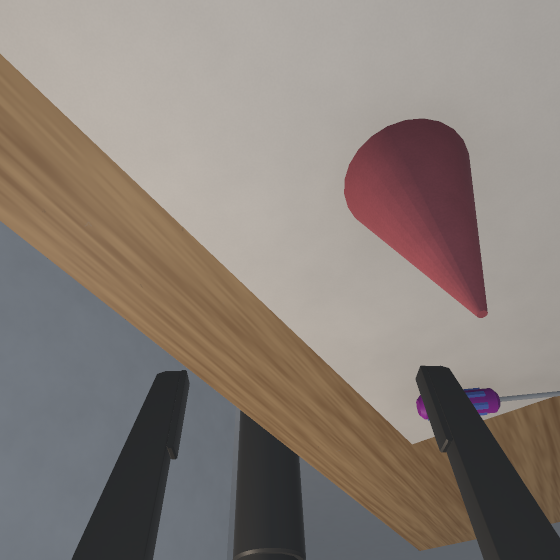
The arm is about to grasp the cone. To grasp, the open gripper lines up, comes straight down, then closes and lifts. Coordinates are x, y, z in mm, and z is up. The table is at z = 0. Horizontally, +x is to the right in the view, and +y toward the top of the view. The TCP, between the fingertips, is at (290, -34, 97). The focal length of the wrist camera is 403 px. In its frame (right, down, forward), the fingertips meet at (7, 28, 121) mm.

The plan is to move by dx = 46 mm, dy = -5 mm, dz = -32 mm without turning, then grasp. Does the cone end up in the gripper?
No.

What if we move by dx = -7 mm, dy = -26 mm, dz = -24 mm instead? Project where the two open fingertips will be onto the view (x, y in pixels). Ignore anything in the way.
(187, 366) and (366, 362)

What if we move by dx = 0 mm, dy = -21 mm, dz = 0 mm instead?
(197, 414) and (403, 409)

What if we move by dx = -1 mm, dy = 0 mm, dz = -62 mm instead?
(208, 252) and (373, 250)
